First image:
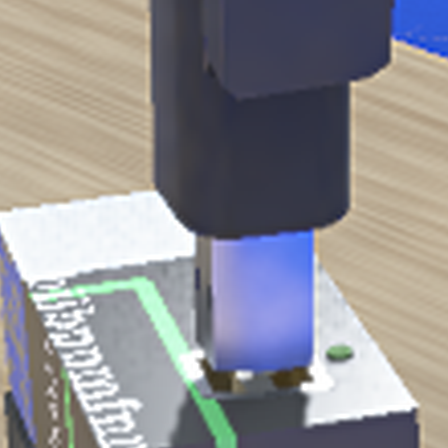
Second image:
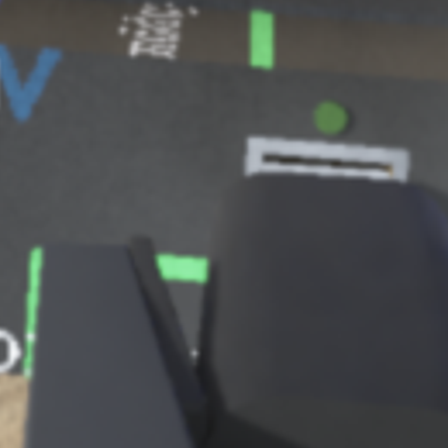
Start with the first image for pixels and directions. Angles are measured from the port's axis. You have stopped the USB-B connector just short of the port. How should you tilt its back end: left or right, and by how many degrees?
Left, 2°

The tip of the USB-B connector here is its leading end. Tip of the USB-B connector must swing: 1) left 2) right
2
